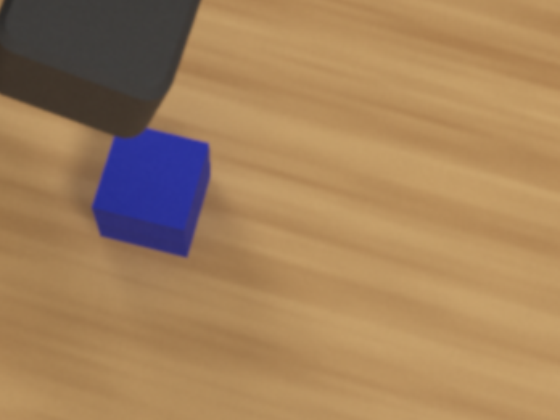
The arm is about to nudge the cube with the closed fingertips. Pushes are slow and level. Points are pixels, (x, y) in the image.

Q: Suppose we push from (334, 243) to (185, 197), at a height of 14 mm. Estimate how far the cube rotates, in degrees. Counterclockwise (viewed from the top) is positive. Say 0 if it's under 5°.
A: 0
